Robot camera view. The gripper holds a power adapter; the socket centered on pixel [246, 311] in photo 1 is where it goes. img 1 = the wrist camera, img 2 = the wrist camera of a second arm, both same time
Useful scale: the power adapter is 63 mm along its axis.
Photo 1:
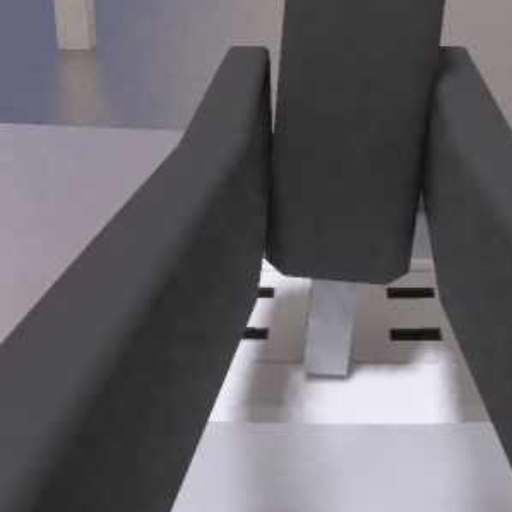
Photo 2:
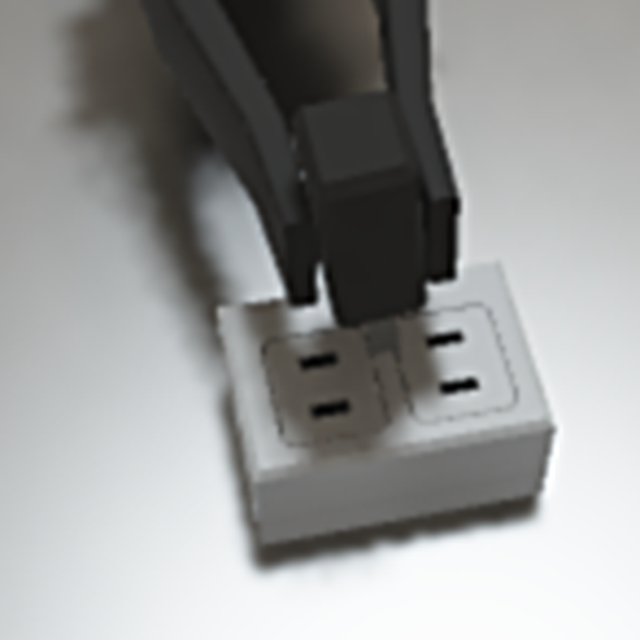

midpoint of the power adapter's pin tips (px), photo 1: (325, 350)
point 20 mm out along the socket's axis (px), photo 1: (240, 205)
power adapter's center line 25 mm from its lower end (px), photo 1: (341, 201)
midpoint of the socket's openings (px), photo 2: (452, 362)
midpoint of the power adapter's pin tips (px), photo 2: (378, 326)
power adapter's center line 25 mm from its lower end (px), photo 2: (369, 258)
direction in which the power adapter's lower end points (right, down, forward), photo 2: [0.09, 0.45, 0.89]
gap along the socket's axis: 0.9 mm
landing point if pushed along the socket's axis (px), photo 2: (378, 328)
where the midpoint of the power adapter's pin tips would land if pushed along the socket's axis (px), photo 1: (325, 355)
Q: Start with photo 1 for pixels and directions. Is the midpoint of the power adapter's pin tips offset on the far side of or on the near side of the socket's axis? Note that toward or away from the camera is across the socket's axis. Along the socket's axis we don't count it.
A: near side
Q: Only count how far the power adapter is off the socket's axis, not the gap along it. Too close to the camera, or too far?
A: Too close.
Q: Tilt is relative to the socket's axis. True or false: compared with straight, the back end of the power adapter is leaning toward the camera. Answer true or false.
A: false
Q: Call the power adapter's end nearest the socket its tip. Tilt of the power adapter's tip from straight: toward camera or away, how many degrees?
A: Toward, 4°
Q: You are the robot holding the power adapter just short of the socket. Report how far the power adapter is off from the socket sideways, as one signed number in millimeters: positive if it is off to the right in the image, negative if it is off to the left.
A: +12.4 mm
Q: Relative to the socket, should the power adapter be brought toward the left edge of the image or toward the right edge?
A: It should be brought toward the left edge.
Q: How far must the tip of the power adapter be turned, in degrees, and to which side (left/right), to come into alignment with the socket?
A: 6 degrees, right
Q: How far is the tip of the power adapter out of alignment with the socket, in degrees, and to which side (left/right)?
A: 6 degrees, left
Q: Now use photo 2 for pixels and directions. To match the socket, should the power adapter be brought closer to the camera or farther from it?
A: Closer
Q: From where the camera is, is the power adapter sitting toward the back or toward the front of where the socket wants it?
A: back
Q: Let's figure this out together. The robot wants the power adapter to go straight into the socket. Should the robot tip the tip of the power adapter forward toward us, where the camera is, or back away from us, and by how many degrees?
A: Forward toward us, 6 degrees.
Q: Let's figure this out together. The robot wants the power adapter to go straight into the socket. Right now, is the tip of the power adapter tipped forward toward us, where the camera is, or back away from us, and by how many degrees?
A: Back away from us, 6 degrees.
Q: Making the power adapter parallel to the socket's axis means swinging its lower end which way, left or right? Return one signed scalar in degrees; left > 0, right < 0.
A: +4
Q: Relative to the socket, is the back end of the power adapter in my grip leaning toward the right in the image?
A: No
